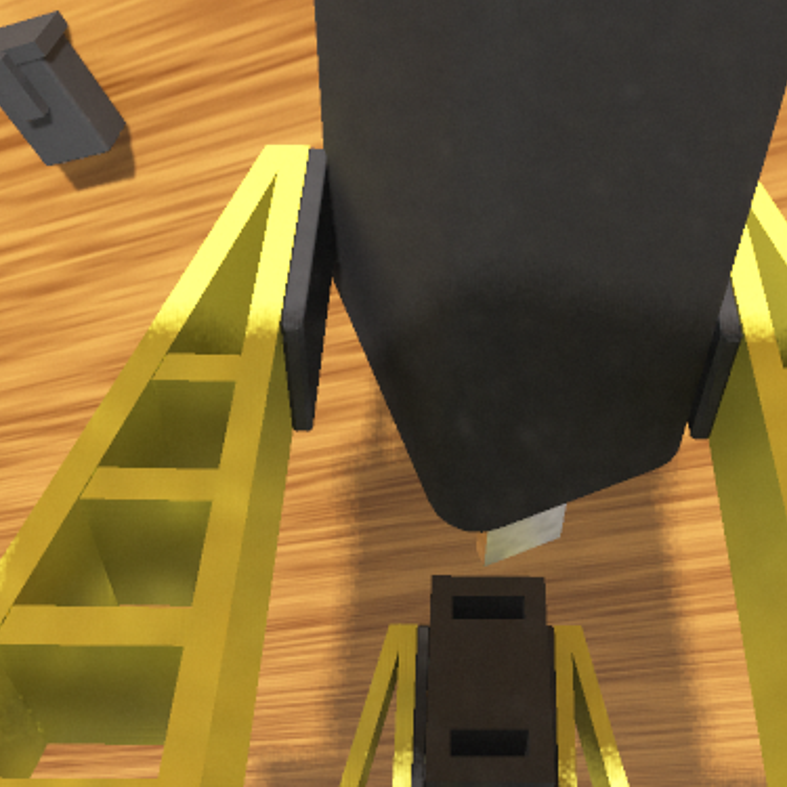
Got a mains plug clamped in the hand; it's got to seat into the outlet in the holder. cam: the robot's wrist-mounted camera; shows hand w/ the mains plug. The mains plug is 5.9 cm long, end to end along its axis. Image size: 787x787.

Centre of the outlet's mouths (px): (489, 671)
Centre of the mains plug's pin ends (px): (484, 476)
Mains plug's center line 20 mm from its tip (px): (499, 315)
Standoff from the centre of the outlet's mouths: 28 mm
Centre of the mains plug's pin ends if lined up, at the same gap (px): (508, 505)
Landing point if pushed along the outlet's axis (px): (470, 645)

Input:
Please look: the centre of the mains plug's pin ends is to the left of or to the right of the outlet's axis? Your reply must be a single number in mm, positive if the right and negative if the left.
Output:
-2

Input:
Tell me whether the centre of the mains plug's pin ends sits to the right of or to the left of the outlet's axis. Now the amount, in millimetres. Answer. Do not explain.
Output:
2 mm left

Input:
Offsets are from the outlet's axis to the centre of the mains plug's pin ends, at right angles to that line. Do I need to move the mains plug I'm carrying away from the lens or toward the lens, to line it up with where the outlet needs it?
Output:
I need to move it toward the lens.

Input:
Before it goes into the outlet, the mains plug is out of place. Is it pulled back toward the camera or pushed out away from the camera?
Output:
Pushed out

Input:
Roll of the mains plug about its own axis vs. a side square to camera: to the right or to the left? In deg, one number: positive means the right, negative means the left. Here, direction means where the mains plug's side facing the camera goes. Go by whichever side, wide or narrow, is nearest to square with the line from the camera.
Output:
+28

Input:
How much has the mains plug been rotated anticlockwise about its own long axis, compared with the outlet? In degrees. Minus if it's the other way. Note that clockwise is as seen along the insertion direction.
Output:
+23

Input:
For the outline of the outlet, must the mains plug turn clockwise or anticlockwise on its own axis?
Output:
Clockwise

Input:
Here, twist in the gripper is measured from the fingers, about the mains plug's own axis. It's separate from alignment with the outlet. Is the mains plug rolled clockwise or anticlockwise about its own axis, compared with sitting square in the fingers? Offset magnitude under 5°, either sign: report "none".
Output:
Anticlockwise

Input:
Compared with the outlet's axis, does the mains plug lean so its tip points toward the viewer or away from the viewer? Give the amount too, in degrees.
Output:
2° away

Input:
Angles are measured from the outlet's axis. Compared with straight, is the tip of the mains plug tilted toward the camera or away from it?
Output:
The tip is tilted 2° away from the camera.
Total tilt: 2°
